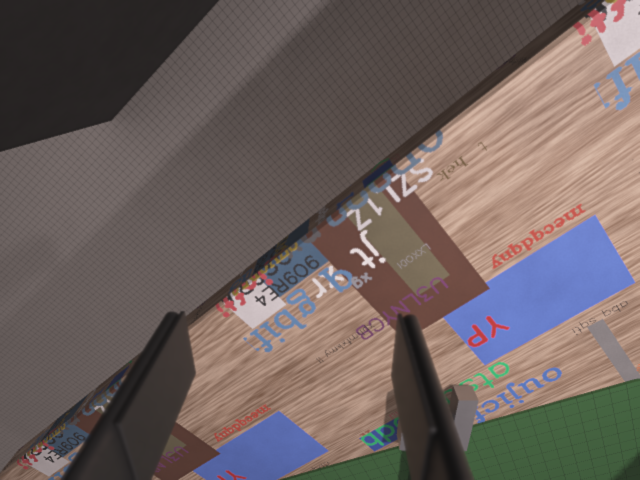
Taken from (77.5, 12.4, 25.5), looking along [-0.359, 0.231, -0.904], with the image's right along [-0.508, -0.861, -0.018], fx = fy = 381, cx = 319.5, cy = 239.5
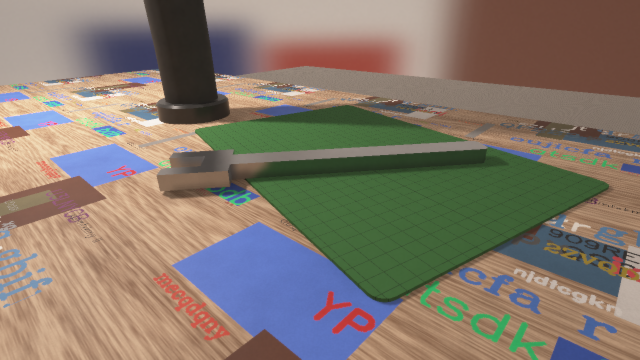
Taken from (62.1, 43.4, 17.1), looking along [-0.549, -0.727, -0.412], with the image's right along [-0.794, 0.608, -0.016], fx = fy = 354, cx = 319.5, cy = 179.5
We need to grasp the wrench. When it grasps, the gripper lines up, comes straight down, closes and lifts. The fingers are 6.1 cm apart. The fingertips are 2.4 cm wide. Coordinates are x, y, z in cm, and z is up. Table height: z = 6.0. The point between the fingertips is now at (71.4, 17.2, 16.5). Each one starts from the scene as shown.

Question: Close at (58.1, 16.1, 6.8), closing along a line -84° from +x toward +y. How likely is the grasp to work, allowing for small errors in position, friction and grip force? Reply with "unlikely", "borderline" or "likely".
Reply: unlikely

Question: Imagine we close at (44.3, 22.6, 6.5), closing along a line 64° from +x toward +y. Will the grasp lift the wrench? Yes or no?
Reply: Yes

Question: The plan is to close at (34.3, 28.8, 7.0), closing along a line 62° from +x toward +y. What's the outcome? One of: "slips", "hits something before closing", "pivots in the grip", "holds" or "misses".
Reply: pivots in the grip
